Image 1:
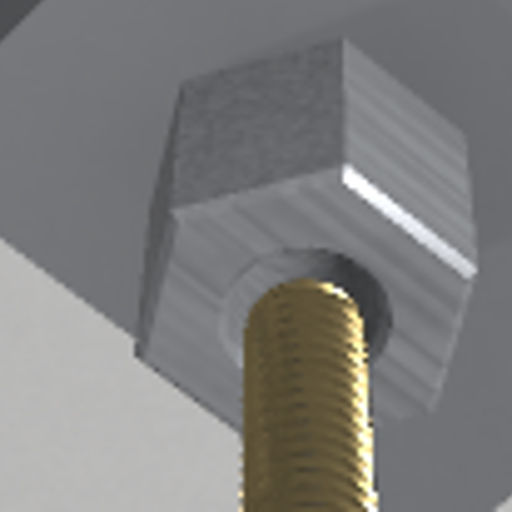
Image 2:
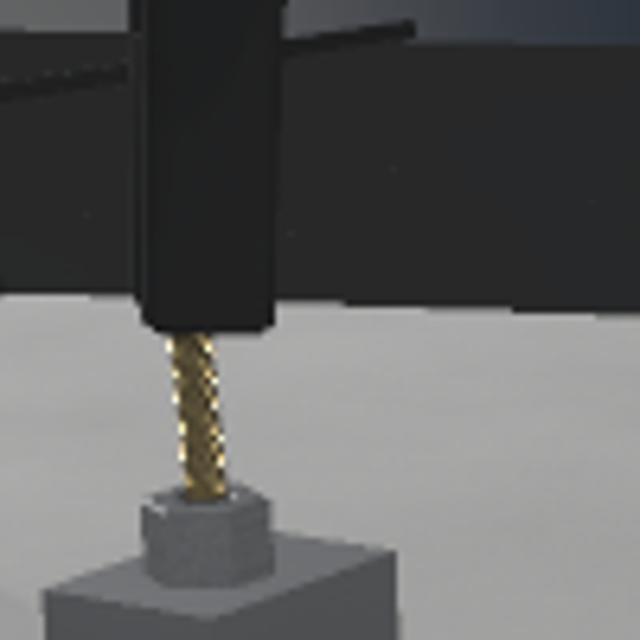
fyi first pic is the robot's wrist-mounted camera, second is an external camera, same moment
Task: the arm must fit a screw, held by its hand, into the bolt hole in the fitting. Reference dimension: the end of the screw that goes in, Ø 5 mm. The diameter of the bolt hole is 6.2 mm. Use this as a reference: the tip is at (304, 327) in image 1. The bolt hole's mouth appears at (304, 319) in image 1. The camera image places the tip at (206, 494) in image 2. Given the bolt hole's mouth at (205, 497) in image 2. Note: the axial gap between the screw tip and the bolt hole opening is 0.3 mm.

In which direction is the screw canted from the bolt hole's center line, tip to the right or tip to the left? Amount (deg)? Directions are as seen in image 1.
Left, 1 deg
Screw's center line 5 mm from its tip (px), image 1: (306, 418)
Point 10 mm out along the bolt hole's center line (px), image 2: (200, 407)
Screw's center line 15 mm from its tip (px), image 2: (192, 358)
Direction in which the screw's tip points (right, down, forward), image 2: [0.05, 0.92, 0.39]
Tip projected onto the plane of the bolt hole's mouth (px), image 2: (206, 497)
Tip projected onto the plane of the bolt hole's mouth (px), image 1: (304, 323)
